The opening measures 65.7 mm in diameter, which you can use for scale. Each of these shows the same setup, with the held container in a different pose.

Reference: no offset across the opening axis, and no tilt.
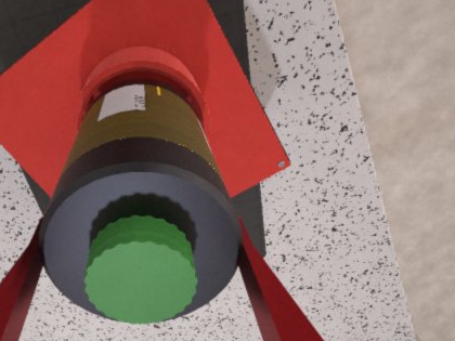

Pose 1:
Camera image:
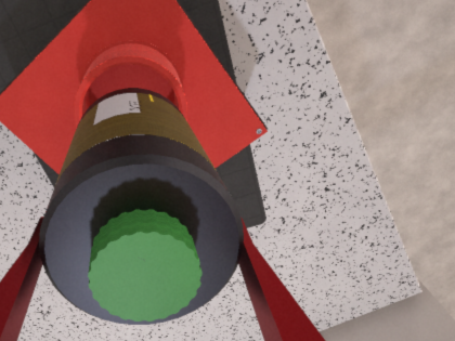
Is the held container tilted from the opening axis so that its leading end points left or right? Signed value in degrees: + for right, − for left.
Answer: -2

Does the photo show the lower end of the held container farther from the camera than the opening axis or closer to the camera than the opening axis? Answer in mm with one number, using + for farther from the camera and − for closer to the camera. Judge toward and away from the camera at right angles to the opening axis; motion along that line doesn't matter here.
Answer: -3

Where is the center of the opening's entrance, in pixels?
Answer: (130, 116)

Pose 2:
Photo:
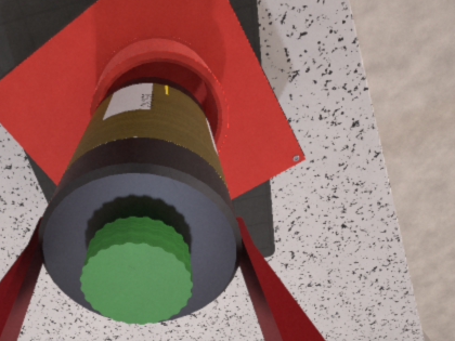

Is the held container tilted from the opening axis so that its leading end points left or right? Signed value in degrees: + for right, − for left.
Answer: 3

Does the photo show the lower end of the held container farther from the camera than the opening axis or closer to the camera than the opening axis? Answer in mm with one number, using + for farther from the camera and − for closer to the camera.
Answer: 3

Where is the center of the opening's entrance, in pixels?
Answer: (158, 125)

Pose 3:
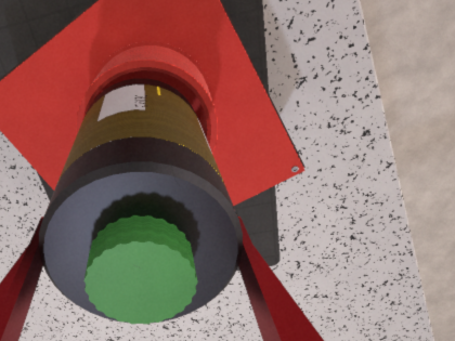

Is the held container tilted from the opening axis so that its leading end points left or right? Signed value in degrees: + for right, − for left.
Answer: -4

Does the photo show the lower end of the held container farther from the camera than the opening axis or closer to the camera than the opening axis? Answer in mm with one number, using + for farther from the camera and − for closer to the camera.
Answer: 1

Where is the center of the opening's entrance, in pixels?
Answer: (146, 134)

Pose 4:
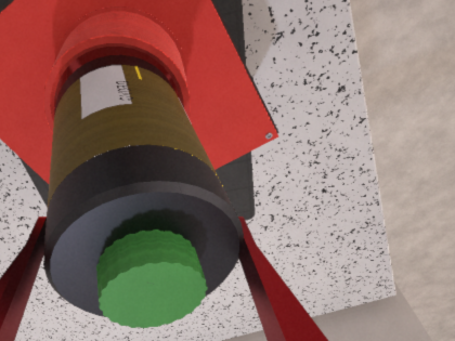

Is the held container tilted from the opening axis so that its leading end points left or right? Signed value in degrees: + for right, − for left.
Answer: -8

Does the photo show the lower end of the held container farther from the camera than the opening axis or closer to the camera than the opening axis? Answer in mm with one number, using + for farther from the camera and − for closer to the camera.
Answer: 0

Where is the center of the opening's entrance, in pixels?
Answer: (117, 112)

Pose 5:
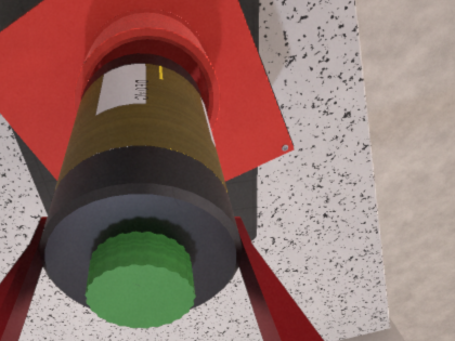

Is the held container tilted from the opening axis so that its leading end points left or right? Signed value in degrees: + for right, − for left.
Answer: 0

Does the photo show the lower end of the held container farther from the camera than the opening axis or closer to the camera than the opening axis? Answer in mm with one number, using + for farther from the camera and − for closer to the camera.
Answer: 1

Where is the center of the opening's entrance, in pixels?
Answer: (147, 107)

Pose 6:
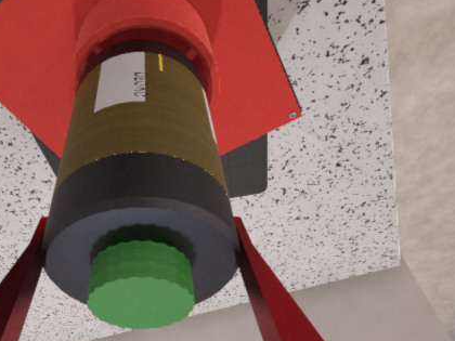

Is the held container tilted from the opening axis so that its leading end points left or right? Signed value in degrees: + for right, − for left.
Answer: 0

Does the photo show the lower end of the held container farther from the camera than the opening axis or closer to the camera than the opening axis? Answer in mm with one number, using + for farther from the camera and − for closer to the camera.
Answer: 0

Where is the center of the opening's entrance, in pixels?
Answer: (143, 96)
